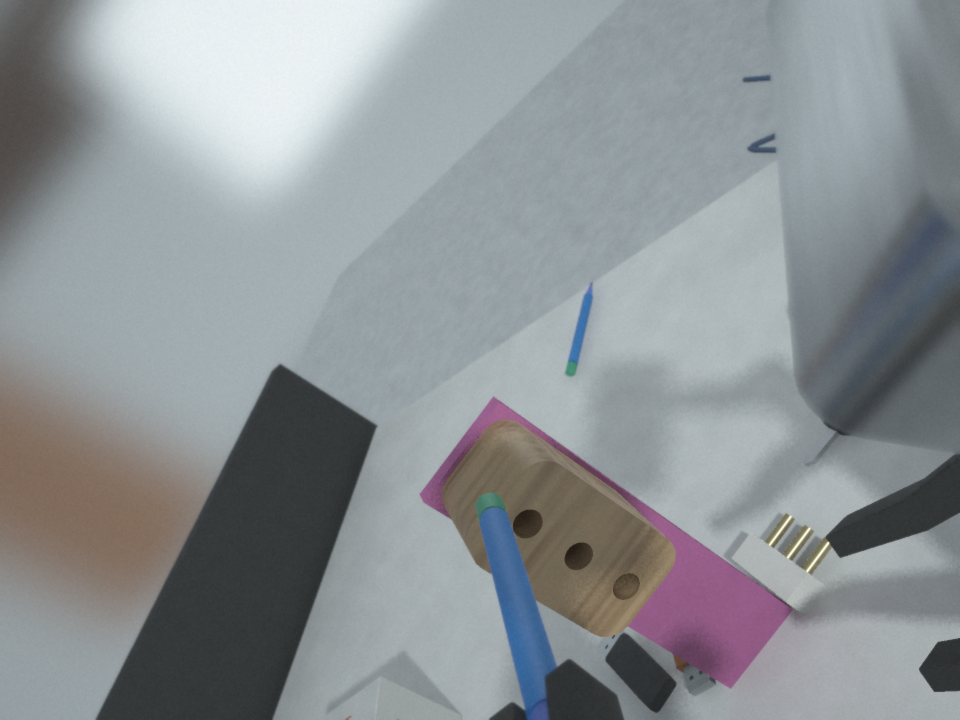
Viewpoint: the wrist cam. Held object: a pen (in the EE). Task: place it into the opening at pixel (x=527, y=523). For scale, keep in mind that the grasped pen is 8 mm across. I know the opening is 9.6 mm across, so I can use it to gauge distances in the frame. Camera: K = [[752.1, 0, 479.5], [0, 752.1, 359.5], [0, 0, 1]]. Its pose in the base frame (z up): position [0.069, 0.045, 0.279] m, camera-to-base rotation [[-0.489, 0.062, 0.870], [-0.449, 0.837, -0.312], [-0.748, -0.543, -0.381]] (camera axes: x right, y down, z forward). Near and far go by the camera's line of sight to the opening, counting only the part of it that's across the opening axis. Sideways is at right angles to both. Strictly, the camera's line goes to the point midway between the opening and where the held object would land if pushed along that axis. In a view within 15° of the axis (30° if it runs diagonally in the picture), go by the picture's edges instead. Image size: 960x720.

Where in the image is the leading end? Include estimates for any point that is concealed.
(489, 504)
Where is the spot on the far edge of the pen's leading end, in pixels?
(494, 511)
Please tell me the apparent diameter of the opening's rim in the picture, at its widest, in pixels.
32
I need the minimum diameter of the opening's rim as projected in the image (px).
27
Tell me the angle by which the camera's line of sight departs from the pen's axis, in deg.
28
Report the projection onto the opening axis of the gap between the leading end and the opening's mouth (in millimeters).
8.3
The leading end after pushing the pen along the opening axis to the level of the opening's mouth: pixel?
(480, 491)
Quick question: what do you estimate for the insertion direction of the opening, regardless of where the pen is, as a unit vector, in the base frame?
[0.93, -0.38, 0.00]
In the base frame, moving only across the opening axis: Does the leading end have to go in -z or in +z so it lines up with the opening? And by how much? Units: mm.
19.4 mm -z
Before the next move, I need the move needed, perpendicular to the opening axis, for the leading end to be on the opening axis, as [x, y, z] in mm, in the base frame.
[0.2, 0.5, -19.4]
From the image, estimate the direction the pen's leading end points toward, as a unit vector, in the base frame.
[0.87, -0.47, -0.13]
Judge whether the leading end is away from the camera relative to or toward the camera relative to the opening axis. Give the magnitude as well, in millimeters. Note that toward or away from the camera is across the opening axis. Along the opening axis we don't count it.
18.5 mm toward
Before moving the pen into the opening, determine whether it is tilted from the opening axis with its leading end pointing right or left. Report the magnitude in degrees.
8° right
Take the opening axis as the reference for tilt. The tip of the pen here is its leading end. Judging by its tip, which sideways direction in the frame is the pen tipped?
Right
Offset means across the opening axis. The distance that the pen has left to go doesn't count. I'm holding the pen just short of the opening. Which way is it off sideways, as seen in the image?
Left.
